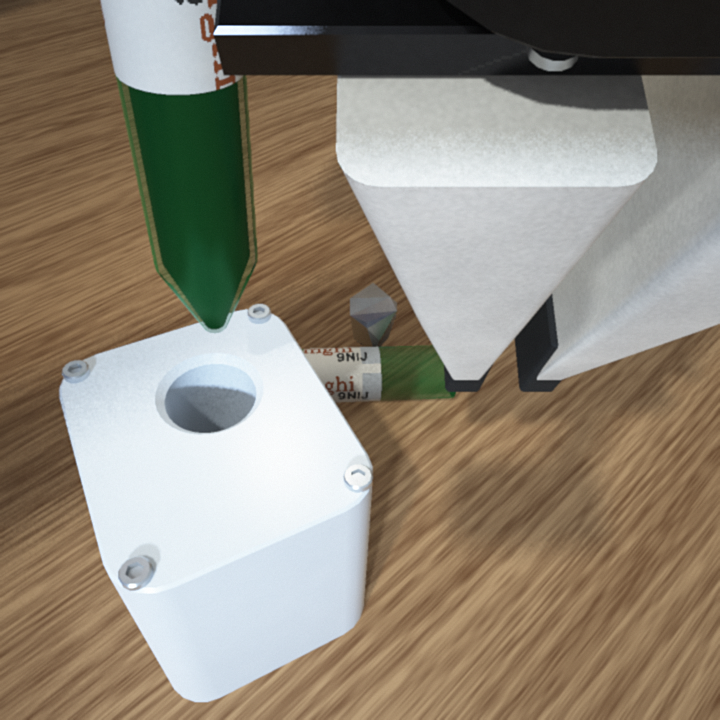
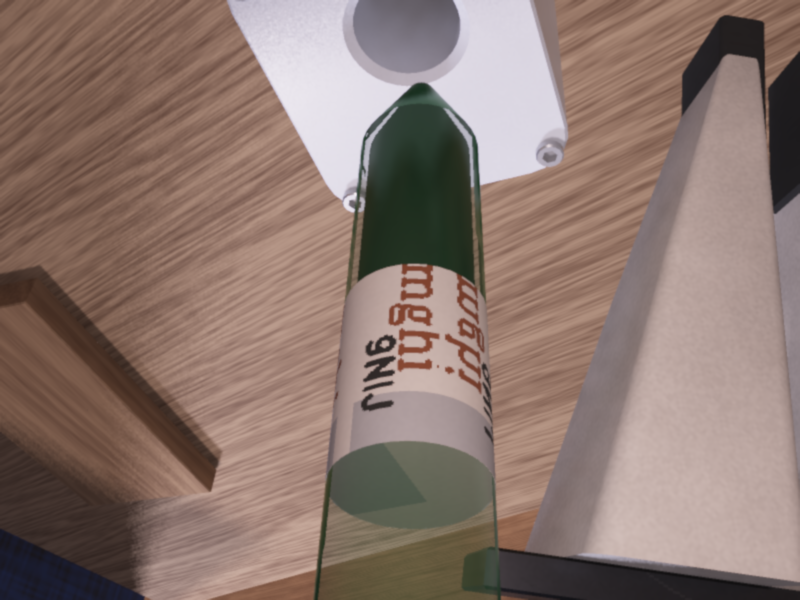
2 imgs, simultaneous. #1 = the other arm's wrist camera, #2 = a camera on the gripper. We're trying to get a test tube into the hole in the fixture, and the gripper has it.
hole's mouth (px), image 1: (209, 391)
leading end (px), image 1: (215, 325)
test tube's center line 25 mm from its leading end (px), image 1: (203, 232)
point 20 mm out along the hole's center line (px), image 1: (197, 334)
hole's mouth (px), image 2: (406, 31)
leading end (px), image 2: (421, 94)
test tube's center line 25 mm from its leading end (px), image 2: (419, 175)
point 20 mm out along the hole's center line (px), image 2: (399, 85)
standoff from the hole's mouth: 2.26 cm
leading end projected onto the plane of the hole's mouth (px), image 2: (427, 32)
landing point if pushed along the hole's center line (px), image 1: (227, 390)
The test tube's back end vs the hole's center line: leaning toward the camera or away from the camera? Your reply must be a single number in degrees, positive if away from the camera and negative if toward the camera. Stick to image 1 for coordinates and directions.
1
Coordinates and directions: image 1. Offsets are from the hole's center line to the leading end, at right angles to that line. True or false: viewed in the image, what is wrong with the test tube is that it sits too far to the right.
True
